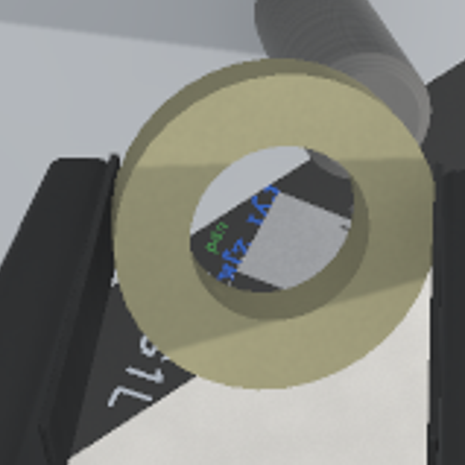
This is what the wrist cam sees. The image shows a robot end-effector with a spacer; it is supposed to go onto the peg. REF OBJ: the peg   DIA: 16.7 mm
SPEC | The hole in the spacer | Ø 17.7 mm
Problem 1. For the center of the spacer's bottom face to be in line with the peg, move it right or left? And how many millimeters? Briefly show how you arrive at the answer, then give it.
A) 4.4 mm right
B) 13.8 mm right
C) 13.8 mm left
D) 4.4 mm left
Leading end at [269, 209], peg at [367, 121]
Gap along the axis ≈ 25.0 mm
Pushed straight on, it lands at [241, 119]
Its miss has a component of 115.7 px left
Scale that way ≈ 8.4 px/mm
Offset = 115.7 / 8.4 = 13.8 mm
=> B
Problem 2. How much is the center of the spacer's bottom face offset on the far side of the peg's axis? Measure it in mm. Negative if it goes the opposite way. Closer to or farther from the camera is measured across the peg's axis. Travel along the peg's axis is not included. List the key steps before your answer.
Leading end at [269, 209], peg at [367, 121]
Gap along the axis ≈ 25.0 mm
Pushed straight on, it lands at [241, 119]
Its miss has a component of 53.1 px to the near side
Scale that way ≈ 7.64 px/mm
Offset = 53.1 / 7.64 = 7.0 mm
=> -7.0
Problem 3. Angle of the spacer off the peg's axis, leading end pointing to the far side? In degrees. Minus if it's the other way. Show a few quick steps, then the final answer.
If it were straight, the spacer would be seen about 26° from end-on
It's seen about 21° from end-on
Its rear end leans 26 - 21 = 5° to the near side, so its leading end points to the far side
=> 5
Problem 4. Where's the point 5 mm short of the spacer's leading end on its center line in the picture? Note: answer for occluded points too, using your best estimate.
[277, 226]
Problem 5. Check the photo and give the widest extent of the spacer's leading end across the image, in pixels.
317 px
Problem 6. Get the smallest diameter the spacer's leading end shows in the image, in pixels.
290 px
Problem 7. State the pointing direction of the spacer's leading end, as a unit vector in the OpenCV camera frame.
[-0.28, -0.13, 0.95]
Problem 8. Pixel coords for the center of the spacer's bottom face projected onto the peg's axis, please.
[414, 209]
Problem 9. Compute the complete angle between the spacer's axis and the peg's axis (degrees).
6°
